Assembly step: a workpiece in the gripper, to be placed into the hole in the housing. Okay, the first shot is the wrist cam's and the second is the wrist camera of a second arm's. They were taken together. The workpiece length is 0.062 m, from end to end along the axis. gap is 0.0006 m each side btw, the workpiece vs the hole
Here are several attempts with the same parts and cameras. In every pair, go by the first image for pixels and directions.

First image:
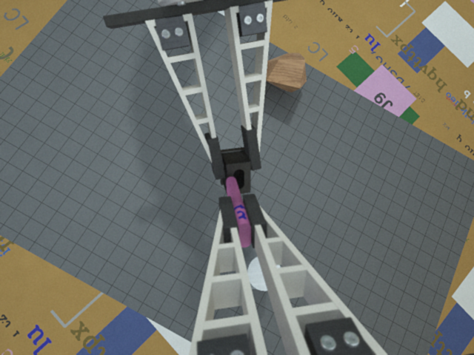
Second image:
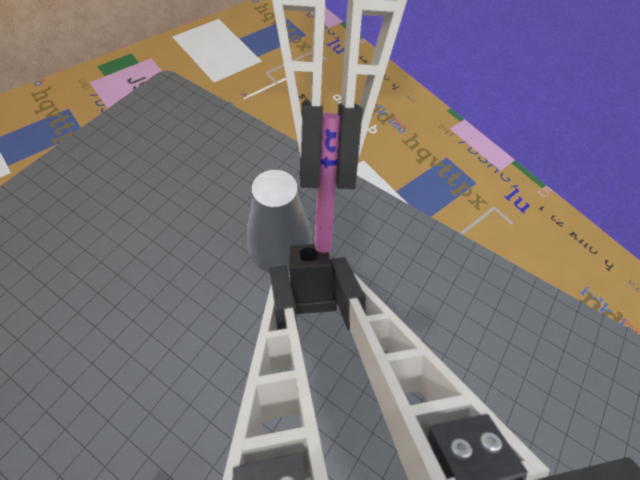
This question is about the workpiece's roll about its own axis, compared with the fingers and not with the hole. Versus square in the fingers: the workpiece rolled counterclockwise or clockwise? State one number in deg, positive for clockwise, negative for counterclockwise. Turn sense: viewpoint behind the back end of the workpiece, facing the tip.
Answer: 0
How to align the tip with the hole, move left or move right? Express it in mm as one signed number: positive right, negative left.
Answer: 7.8
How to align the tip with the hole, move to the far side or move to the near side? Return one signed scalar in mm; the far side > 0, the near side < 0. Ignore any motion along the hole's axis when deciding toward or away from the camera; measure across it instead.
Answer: -0.9
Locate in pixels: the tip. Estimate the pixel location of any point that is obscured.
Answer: [231, 186]
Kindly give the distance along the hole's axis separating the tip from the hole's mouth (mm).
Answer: 3.5 mm

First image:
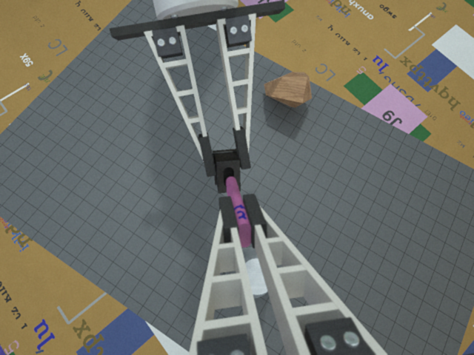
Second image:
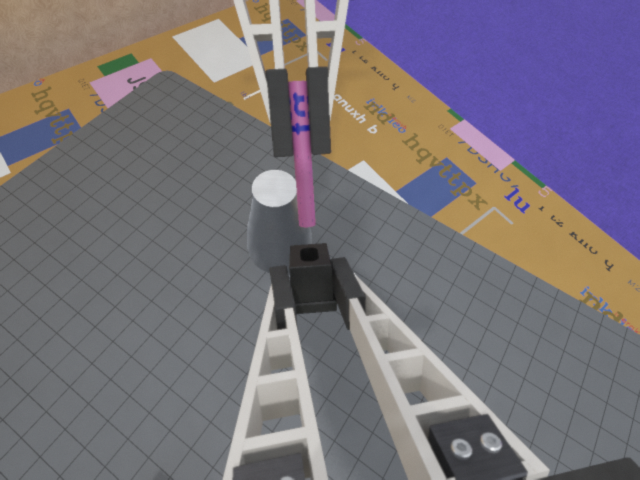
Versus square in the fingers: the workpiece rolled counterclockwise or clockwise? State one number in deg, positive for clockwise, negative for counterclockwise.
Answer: 0
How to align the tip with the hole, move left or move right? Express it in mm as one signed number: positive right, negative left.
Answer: 0.0
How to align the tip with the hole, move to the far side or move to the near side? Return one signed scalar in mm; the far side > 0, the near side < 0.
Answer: 0.0
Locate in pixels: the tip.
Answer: [231, 186]
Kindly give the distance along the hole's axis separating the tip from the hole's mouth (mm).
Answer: 16.8 mm

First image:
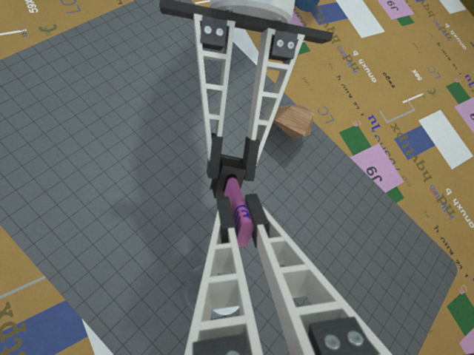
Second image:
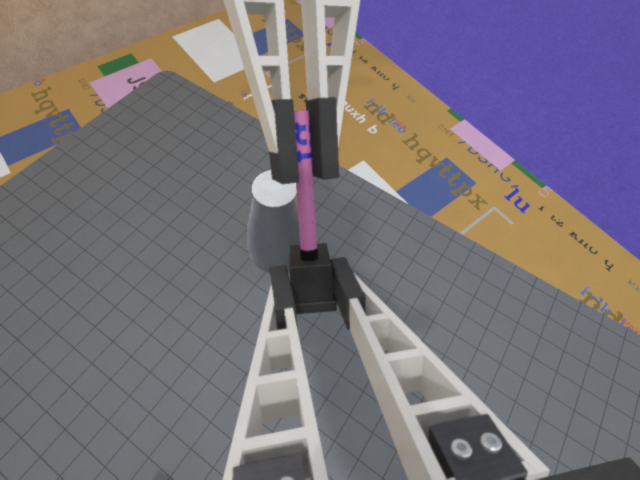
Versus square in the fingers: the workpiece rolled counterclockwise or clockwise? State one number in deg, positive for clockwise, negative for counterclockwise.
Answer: 18
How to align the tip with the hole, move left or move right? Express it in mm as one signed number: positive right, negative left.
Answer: 0.2
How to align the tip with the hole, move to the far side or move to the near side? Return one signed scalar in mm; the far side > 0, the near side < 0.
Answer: -0.4
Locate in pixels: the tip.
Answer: [230, 187]
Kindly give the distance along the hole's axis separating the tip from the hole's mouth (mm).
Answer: 5.3 mm
